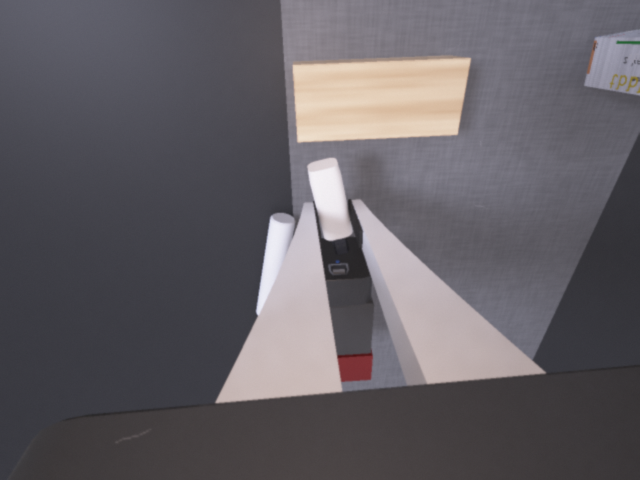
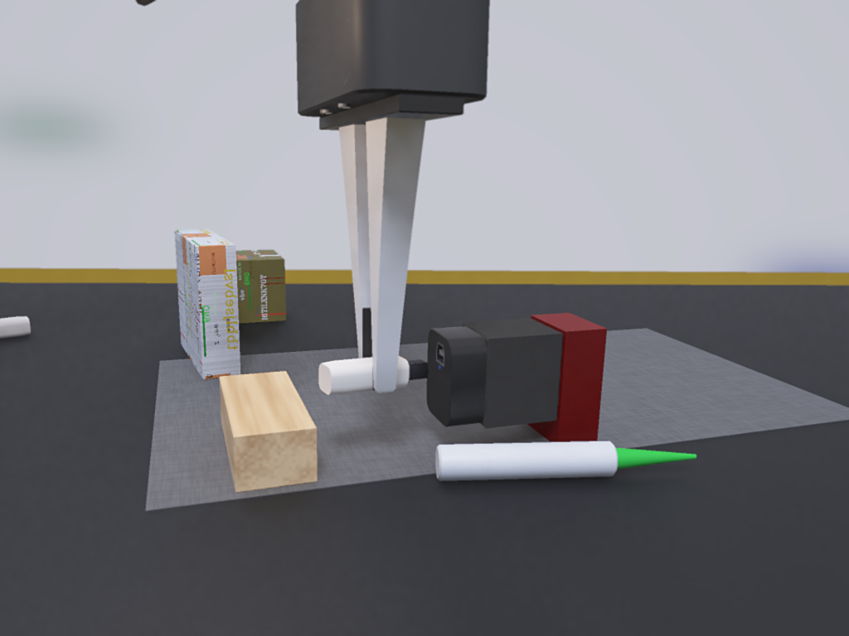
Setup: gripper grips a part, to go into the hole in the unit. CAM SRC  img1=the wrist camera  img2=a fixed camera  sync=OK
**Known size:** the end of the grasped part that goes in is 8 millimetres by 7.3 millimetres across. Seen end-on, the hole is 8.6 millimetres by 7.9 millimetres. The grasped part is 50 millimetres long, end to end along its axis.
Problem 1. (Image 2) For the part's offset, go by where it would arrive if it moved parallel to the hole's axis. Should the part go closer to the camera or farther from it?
Closer
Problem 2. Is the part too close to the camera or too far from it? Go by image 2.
Too far
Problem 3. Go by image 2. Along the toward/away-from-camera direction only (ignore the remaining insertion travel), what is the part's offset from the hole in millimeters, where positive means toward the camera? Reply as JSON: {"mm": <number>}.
{"mm": -4.7}
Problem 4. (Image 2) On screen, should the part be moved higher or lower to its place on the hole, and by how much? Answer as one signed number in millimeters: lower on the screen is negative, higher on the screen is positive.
+6.3 mm
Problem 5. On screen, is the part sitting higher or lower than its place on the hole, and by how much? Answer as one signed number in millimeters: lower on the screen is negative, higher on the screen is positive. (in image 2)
-6.3 mm
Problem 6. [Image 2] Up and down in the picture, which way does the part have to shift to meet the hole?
Up
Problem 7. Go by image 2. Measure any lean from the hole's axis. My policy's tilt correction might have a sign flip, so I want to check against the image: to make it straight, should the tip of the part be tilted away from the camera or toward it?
The tip should be tilted toward the camera.
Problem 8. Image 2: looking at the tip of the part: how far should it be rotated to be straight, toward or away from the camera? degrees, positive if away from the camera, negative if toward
-11°
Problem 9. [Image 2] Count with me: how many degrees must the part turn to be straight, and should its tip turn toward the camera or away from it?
11 degrees, toward the camera.
